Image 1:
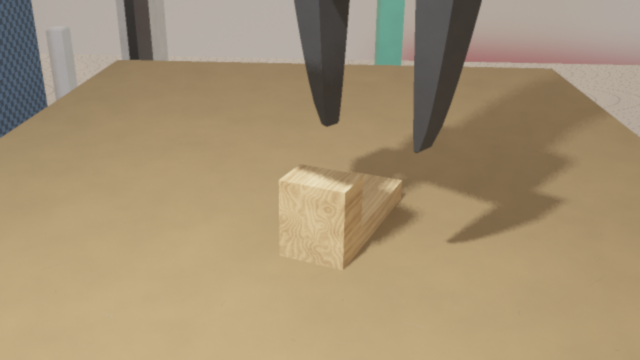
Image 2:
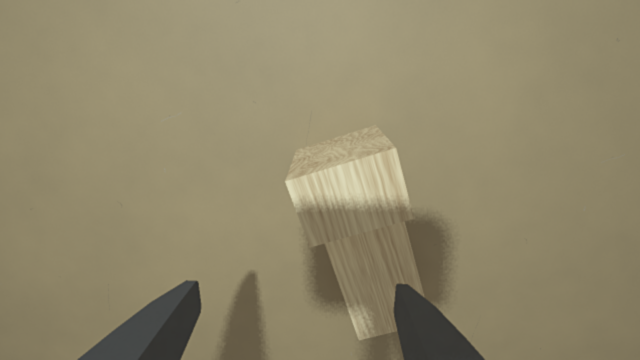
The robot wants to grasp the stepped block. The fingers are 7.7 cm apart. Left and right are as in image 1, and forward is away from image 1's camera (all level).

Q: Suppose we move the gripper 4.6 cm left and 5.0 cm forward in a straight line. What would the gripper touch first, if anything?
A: Nothing
